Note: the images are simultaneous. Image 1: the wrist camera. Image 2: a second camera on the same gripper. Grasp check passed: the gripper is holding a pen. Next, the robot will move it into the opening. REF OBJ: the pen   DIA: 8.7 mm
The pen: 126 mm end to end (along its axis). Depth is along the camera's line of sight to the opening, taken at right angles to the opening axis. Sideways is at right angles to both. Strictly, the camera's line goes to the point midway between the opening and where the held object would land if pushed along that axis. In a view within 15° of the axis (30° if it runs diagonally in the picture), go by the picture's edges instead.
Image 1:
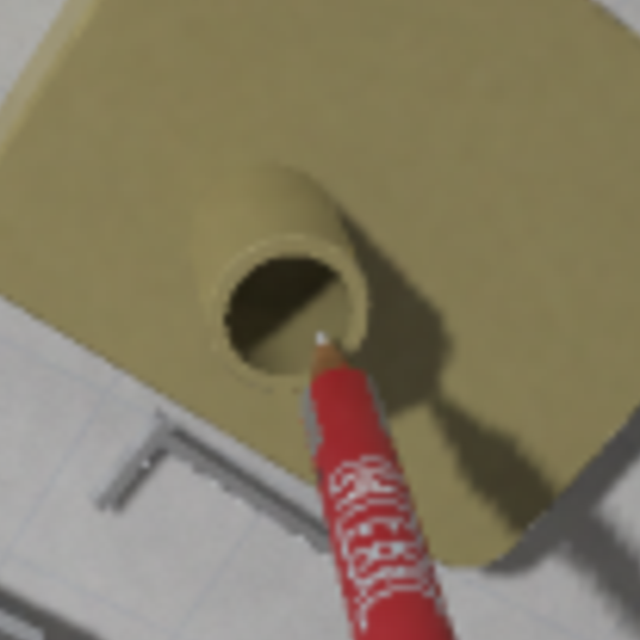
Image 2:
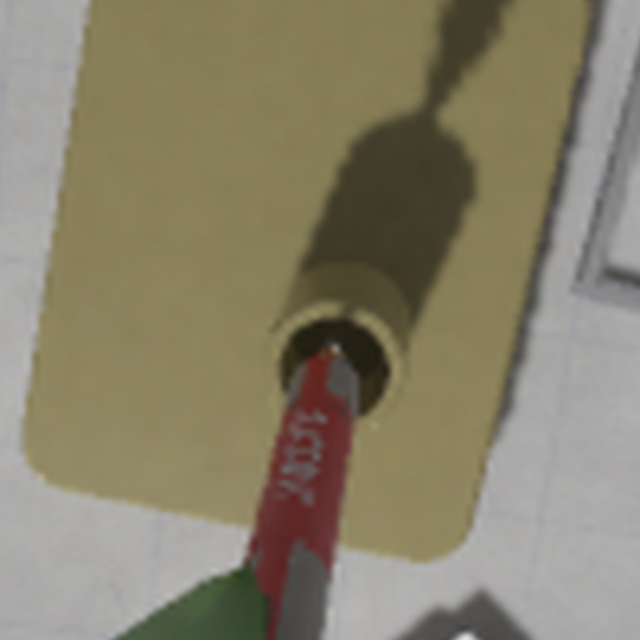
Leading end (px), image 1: x=321, y=335
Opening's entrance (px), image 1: x=288, y=316
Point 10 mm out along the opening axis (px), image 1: x=299, y=349
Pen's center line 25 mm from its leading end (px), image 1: x=345, y=422
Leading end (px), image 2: x=334, y=344
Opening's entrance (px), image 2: x=333, y=370
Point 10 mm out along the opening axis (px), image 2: x=329, y=390
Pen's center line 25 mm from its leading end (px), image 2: x=322, y=400
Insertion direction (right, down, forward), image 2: [0.00, -0.29, 0.96]
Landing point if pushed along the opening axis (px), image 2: x=335, y=341
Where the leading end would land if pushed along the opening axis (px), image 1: x=319, y=329
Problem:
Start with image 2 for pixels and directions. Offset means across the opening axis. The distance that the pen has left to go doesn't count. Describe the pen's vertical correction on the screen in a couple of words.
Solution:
Move it down
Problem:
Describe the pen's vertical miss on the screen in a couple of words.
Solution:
Too far up
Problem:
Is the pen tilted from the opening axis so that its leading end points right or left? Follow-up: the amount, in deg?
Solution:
0 deg
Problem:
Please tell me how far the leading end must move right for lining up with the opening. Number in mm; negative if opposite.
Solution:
-0.2
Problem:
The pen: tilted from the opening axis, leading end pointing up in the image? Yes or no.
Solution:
Yes
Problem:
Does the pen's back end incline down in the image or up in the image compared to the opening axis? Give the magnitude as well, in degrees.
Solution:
2 deg down
